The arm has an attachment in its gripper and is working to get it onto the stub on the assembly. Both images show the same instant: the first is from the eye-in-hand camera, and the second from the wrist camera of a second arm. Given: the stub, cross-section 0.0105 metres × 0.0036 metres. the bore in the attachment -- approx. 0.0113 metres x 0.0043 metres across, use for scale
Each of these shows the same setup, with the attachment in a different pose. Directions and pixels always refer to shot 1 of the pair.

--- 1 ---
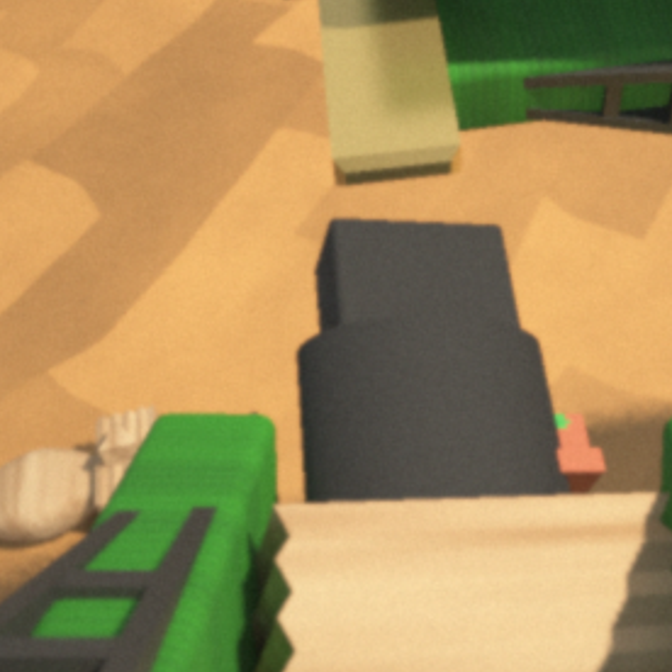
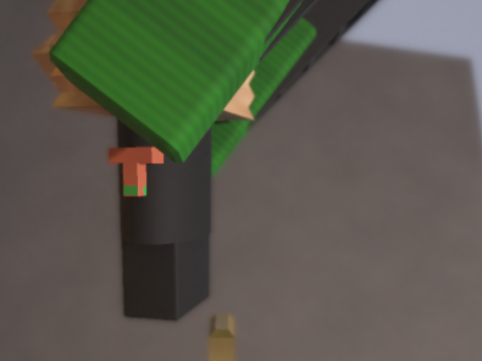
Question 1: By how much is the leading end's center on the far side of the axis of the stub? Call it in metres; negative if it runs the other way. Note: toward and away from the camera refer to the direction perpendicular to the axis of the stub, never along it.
0.0075
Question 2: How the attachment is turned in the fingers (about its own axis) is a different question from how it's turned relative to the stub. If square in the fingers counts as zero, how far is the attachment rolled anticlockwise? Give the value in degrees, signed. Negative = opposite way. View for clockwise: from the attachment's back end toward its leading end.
-15
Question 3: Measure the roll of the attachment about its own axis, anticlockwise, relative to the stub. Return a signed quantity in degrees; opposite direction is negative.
-15
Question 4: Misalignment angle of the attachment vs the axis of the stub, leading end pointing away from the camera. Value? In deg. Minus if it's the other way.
0
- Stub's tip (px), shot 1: [398, 173]

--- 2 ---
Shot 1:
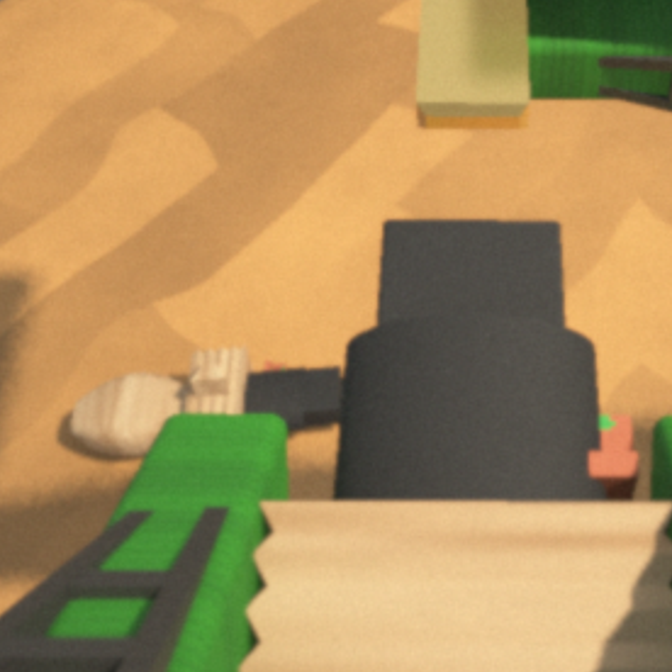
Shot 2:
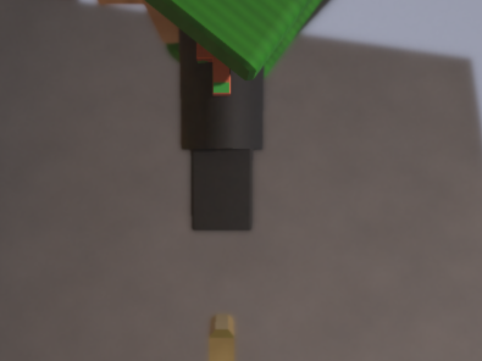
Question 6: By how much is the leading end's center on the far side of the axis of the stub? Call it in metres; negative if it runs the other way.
0.0000
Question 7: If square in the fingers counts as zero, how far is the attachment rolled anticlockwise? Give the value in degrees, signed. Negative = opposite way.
0
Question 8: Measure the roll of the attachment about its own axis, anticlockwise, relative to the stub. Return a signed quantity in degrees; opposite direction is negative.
0
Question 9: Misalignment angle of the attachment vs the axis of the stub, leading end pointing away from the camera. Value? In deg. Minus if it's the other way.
0
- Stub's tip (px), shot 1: [472, 122]
